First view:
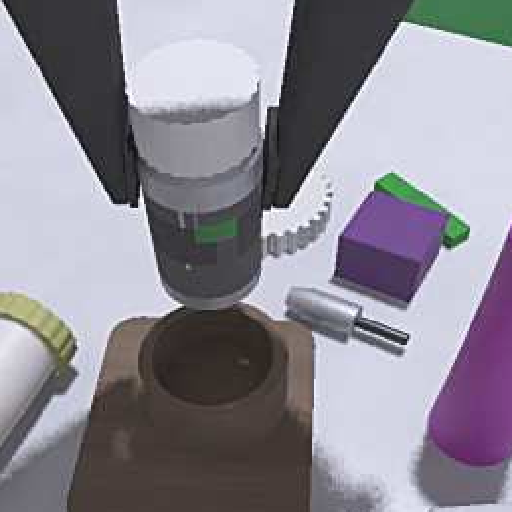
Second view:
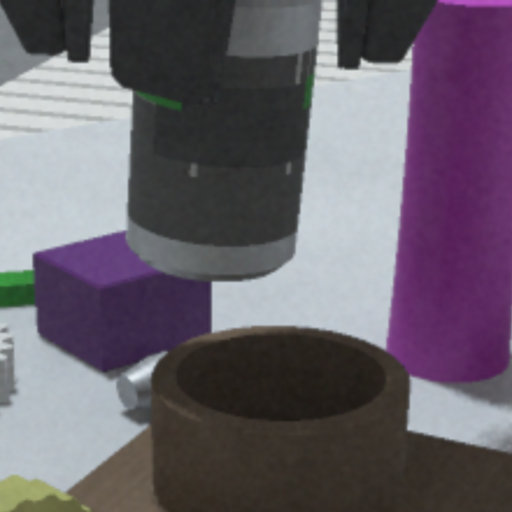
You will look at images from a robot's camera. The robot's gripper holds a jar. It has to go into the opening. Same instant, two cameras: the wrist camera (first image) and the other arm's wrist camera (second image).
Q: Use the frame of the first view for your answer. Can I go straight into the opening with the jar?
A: Not yet. Swing the jar's rear end 4° away from the camera, pivoting on its lower end. Move the jar 12.8 mm towards the camera. Then push it straight in.
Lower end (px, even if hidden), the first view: (210, 273)
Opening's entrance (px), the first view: (212, 354)
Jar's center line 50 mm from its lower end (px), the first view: (194, 106)
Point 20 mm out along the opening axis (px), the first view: (206, 306)
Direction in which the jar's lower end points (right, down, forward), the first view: [0.08, 0.47, 0.88]
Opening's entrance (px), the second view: (280, 374)
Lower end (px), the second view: (209, 254)
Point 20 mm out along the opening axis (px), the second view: (283, 259)
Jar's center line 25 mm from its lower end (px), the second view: (222, 99)
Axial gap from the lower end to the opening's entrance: 18.6 mm
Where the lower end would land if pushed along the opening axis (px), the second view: (209, 360)
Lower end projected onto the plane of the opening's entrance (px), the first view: (215, 319)
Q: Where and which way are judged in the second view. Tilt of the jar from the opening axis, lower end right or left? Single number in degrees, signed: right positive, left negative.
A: -4
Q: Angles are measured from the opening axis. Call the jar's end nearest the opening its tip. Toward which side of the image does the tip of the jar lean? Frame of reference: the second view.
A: Left
